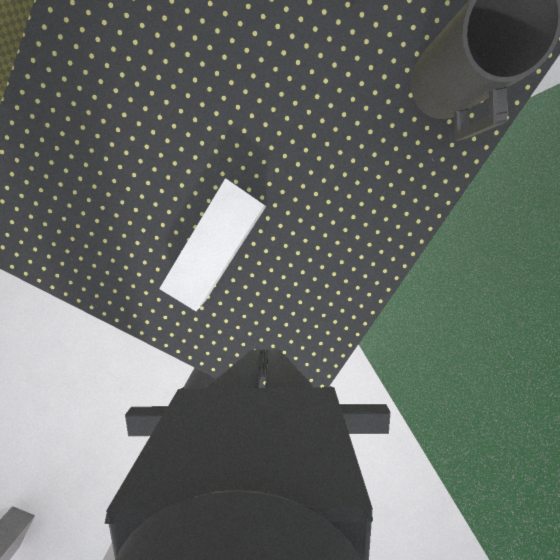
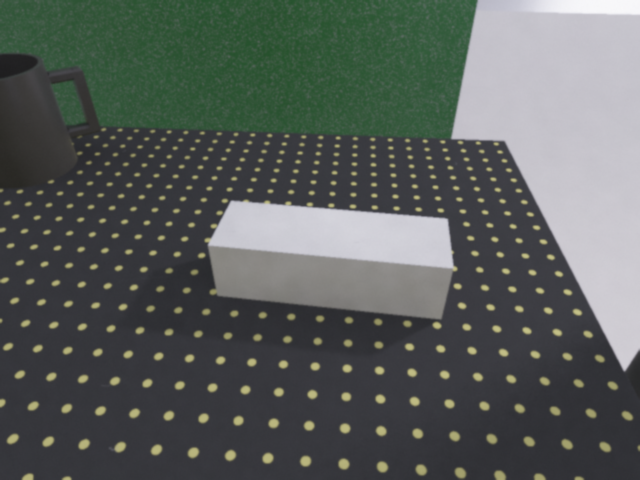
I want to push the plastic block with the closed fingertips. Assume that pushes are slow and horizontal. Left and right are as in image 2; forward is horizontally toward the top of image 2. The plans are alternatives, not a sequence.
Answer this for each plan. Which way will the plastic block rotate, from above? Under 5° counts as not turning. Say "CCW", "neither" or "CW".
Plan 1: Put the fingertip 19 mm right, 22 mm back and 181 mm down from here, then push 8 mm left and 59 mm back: CW
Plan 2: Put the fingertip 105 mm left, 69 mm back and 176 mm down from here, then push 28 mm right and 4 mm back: neither
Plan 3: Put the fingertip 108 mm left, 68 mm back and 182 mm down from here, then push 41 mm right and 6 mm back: neither
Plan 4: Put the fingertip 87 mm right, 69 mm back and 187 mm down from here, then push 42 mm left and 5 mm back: neither
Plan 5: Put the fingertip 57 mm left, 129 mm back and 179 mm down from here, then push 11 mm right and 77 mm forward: CW
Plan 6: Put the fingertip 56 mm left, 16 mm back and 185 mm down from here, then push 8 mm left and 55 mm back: CCW
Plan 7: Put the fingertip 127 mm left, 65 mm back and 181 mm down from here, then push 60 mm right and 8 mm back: neither
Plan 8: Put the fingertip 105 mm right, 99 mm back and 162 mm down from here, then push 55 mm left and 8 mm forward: neither
